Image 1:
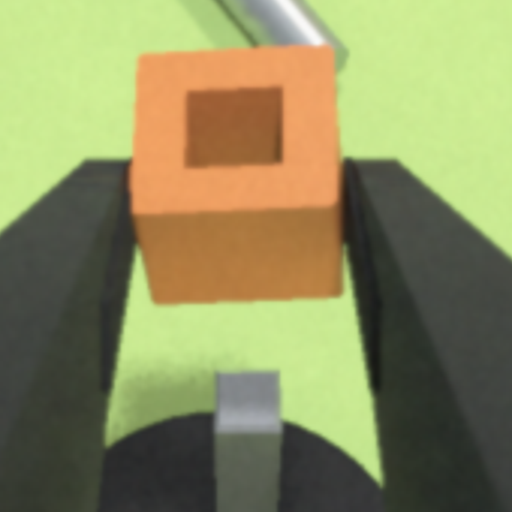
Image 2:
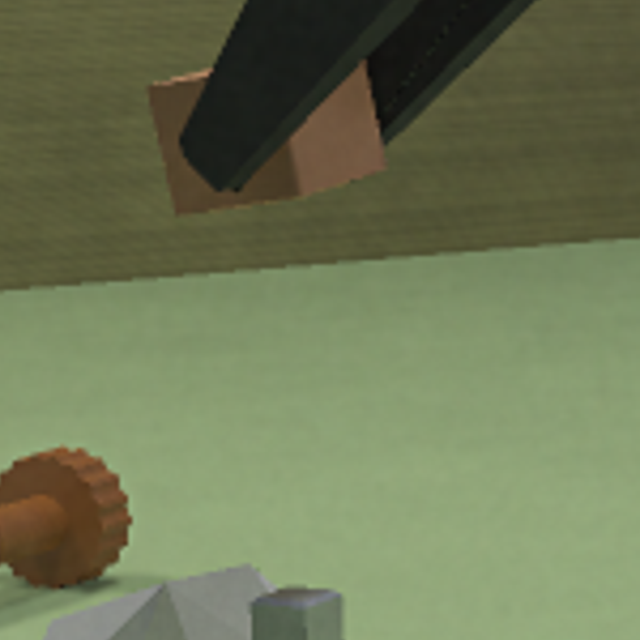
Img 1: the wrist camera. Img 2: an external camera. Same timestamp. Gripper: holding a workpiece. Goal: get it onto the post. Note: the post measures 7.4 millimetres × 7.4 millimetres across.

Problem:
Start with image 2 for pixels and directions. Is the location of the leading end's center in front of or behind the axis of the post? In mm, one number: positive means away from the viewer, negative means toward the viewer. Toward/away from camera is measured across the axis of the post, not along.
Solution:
-0.1

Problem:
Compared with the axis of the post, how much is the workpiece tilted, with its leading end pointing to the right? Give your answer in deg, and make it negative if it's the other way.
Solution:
10

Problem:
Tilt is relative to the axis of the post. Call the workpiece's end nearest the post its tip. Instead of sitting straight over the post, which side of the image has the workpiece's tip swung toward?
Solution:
Right
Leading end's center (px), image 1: [248, 223]
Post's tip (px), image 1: [247, 398]
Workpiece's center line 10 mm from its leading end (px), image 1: [238, 158]
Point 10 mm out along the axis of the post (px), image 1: [248, 365]
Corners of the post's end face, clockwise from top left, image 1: [220, 372], [275, 372], [275, 424], [220, 424]
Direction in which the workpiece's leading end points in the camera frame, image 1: [0.09, 0.60, 0.80]
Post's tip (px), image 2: [296, 593]
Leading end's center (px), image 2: [282, 193]
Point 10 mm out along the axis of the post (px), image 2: [293, 505]
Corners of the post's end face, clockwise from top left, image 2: [257, 596], [289, 586], [335, 590], [303, 601]
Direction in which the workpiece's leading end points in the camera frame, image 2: [0.19, 0.97, 0.15]
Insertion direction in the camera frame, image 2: [0.01, 0.99, 0.14]
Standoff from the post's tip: 45.1 mm
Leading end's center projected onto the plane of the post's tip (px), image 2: [295, 593]
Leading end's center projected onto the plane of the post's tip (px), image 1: [246, 398]

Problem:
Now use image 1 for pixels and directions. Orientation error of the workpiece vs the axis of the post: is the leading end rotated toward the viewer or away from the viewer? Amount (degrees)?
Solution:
Toward, 9°
